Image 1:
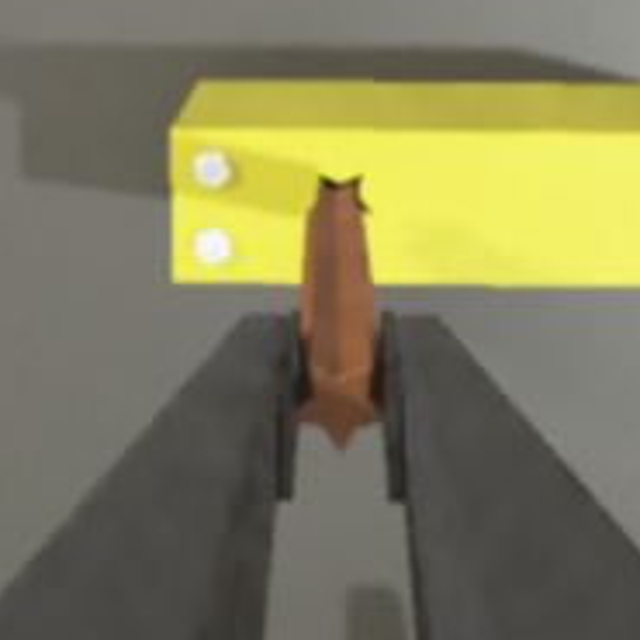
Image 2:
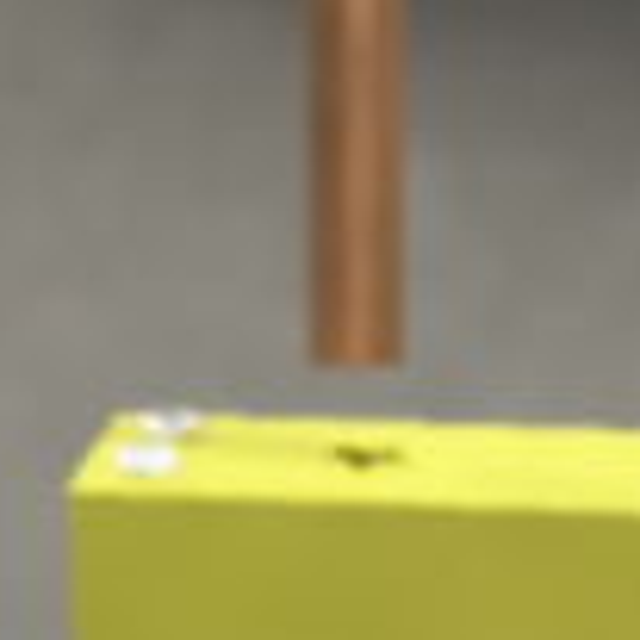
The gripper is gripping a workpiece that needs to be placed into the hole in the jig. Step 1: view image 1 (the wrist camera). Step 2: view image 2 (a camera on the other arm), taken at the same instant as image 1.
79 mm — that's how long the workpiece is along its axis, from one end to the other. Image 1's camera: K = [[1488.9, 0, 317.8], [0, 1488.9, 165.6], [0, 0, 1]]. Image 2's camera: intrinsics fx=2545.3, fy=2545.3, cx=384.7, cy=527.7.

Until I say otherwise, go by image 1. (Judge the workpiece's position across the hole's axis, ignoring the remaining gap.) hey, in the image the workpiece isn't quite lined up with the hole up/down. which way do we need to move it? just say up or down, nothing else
down
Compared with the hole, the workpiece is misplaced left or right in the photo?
Left
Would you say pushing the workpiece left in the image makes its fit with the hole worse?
Yes
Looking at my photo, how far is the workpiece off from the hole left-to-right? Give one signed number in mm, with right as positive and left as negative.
-0.9 mm
